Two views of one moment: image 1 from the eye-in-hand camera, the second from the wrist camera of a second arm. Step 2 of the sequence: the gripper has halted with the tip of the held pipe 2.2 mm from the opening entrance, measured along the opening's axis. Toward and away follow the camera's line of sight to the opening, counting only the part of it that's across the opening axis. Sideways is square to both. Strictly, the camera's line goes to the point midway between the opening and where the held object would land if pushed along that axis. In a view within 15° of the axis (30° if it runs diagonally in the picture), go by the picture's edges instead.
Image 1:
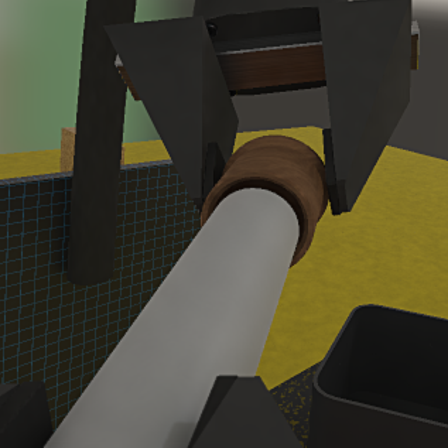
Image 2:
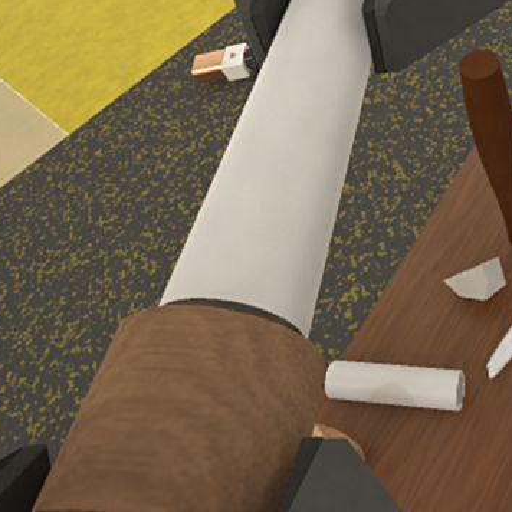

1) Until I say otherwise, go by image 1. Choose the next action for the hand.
It's lined up and straight, so guide it straight in.
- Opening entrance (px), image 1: (257, 225)
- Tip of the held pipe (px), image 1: (255, 229)
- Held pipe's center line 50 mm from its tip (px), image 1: (164, 410)
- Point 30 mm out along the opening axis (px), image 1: (216, 305)
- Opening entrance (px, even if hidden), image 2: (226, 349)
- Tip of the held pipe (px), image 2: (232, 332)
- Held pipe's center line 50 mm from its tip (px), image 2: (316, 75)
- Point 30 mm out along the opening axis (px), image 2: (286, 165)
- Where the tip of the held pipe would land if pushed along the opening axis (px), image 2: (226, 349)
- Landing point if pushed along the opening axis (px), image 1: (257, 225)
